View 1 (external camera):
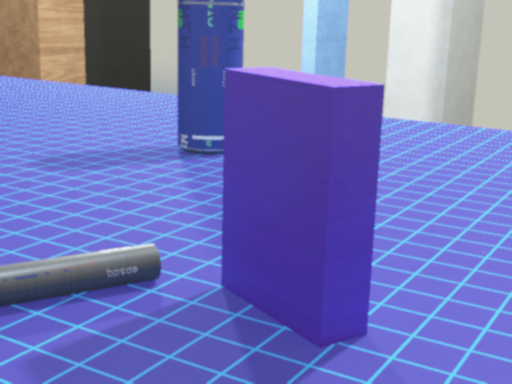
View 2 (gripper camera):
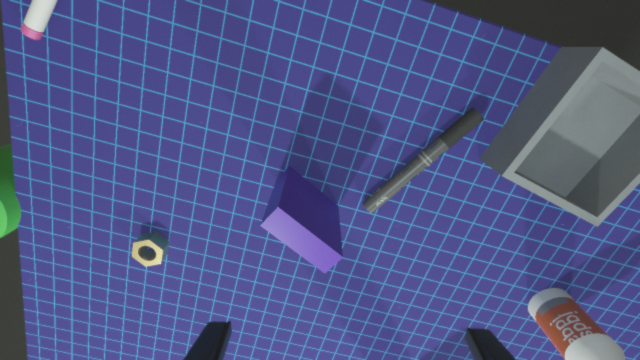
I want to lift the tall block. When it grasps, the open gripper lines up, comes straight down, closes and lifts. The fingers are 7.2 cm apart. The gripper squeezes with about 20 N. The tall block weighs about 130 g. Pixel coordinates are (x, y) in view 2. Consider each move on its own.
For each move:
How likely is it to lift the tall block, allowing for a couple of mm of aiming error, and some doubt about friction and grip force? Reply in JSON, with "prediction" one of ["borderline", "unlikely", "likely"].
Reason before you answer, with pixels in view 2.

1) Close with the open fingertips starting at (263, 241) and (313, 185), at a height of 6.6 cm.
Way in: clear.
The fingers overlap it by 2.7 cm from their tips.
Width at the pads: 2.2 cm
Once gripped, the pads press on it head-on.
Weight: about 130 g
Center of mass: (305, 214), 1.7 cm horizontally from the middle of where it's gripped
The pads can hold that.
Answer: {"prediction": "likely"}

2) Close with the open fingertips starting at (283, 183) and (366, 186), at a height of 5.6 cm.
Way in: a finger hits the tall block at (277, 207).
Answer: {"prediction": "unlikely"}

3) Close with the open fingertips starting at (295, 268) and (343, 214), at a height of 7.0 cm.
Way in: clear.
The fingers overlap it by 2.2 cm from their tips.
Width at the pads: 2.2 cm
Once gripped, the pads press on it head-on.
Weight: about 130 g
Center of mass: (305, 214), 1.9 cm horizontally from the middle of where it's gripped
The pads can hold that.
Answer: {"prediction": "likely"}

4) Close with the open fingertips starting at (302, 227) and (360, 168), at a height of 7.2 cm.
Way in: a finger hits the tall block at (303, 242).
Answer: {"prediction": "unlikely"}

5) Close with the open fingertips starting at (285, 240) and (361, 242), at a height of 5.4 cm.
Way in: clear.
The fingers overlap it by 3.9 cm from their tips.
They meet a corner or a slope.
That's too steep for friction to hold.
Answer: {"prediction": "unlikely"}

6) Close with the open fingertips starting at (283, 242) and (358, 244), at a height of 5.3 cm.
Way in: clear.
The fingers overlap it by 4.0 cm from their tips.
They meet a corner or a slope.
That's too steep for friction to hold.
Answer: {"prediction": "unlikely"}
